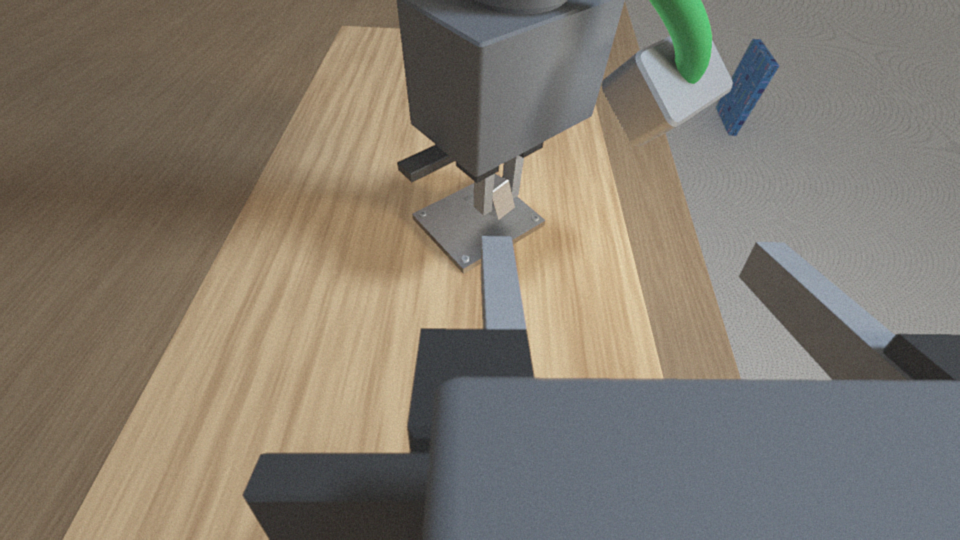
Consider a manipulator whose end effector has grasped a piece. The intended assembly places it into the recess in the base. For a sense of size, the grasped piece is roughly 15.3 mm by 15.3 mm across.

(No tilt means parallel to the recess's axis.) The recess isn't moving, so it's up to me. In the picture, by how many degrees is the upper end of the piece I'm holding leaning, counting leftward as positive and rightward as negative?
16.0°
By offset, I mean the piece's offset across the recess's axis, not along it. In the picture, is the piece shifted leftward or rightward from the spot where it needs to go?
It's shifted rightward.
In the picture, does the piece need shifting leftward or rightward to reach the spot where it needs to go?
It needs shifting leftward.
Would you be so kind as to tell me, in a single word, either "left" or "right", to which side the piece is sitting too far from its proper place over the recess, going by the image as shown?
right
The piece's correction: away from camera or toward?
Away from the camera.
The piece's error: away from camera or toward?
Toward the camera.
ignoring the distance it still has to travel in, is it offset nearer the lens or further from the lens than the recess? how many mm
nearer the lens, 20.0 mm
